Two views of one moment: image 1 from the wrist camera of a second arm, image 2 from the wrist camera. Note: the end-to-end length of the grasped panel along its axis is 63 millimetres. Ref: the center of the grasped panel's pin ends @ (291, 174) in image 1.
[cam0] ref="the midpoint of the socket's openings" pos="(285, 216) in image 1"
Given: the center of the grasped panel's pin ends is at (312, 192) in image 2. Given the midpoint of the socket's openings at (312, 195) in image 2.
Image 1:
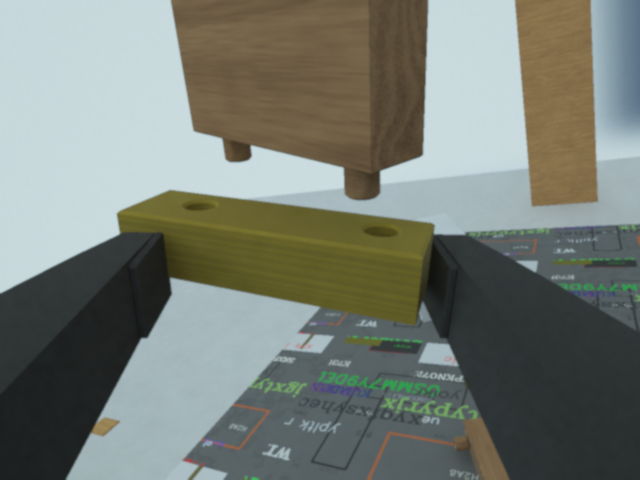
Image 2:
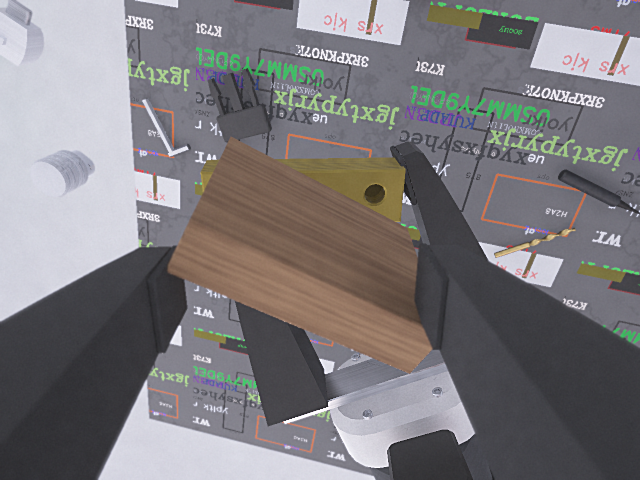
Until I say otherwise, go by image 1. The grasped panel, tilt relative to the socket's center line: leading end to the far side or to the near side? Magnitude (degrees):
far side, 2°
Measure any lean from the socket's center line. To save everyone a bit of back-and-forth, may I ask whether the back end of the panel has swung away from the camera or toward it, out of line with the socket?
Toward
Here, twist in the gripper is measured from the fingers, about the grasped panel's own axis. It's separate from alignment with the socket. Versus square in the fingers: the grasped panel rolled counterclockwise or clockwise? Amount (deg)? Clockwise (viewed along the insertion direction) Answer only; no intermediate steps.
clockwise, 29°
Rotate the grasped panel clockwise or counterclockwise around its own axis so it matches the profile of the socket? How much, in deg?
counterclockwise, 29°
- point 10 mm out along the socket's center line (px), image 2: (313, 206)
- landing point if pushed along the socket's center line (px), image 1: (291, 210)
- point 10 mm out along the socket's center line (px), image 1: (284, 176)
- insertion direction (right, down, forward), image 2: [-0.07, -0.45, 0.89]
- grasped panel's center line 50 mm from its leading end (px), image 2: (312, 273)
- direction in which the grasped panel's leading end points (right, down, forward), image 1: [0.06, 0.91, 0.42]
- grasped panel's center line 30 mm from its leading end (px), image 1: (279, 41)
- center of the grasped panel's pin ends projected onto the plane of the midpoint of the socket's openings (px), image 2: (311, 183)
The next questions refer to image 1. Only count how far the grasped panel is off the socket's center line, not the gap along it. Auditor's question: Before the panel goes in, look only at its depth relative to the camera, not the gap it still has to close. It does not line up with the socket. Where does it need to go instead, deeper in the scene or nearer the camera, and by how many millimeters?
Nearer the camera, 5 mm
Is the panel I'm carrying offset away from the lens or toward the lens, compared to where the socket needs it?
It's offset away from the lens.
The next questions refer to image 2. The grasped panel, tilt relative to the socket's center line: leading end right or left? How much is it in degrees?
right, 4°
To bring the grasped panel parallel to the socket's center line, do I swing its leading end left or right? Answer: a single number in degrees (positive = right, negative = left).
-4
